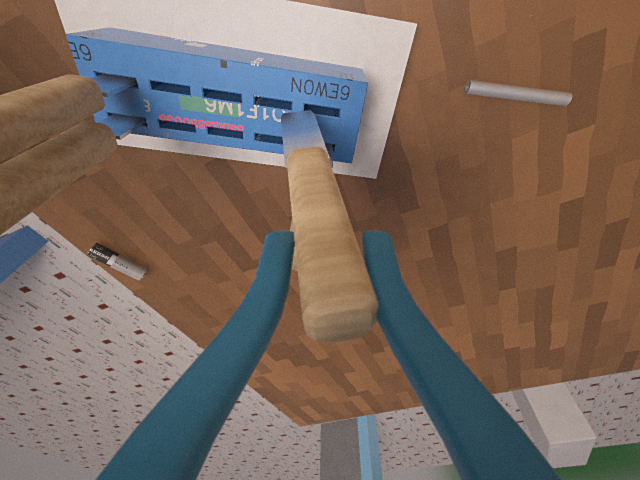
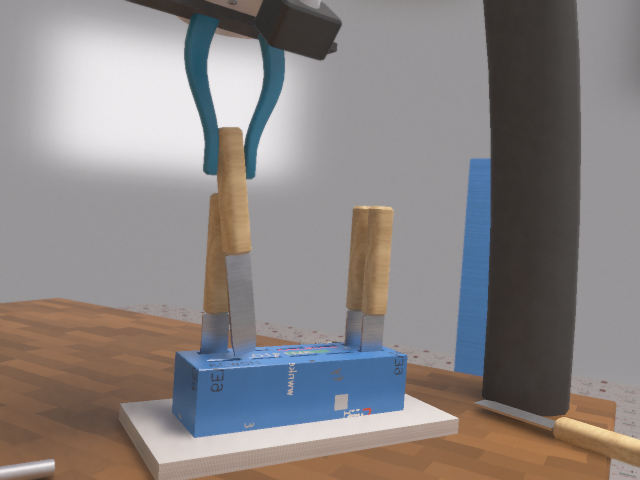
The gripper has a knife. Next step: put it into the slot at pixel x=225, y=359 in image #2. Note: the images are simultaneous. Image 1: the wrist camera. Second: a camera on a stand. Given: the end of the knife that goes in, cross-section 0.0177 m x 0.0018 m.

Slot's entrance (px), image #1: (322, 111)
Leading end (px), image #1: (296, 112)
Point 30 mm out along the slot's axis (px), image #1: (320, 129)
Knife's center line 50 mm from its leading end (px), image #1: (304, 150)
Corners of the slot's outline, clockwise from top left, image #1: (304, 104), (340, 109), (339, 117), (303, 112)
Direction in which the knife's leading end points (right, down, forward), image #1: [-0.15, -0.65, 0.75]
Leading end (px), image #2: (245, 353)
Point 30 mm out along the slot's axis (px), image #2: (228, 310)
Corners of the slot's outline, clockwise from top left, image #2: (207, 360), (239, 358), (242, 359), (210, 361)
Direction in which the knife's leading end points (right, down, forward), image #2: [0.06, 0.99, 0.11]
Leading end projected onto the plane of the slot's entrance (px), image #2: (244, 357)
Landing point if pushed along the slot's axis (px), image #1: (297, 111)

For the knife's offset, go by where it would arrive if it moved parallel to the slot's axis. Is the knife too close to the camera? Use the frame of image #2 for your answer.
No.

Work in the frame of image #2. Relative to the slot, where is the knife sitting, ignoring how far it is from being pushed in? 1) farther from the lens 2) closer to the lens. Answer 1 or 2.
1

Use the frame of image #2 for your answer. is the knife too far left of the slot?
no

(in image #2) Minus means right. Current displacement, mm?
-11.9 mm

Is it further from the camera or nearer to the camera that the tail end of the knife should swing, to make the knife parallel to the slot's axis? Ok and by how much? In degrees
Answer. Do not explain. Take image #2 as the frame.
Further, 3°

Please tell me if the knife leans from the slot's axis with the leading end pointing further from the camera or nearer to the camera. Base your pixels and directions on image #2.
Further

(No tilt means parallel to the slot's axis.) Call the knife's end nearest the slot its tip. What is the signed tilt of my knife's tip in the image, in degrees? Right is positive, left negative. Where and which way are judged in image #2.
8°

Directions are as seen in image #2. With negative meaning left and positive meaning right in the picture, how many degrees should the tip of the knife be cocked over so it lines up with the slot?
-8°

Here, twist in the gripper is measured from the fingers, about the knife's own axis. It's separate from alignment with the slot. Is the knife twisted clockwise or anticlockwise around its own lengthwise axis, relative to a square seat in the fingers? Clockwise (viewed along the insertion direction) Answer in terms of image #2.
Anticlockwise

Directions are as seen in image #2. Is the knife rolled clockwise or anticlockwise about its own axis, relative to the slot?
Anticlockwise

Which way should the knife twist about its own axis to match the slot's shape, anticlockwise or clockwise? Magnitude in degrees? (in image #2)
Clockwise, 12°

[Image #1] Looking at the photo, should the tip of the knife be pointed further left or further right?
It should be pointed further right.
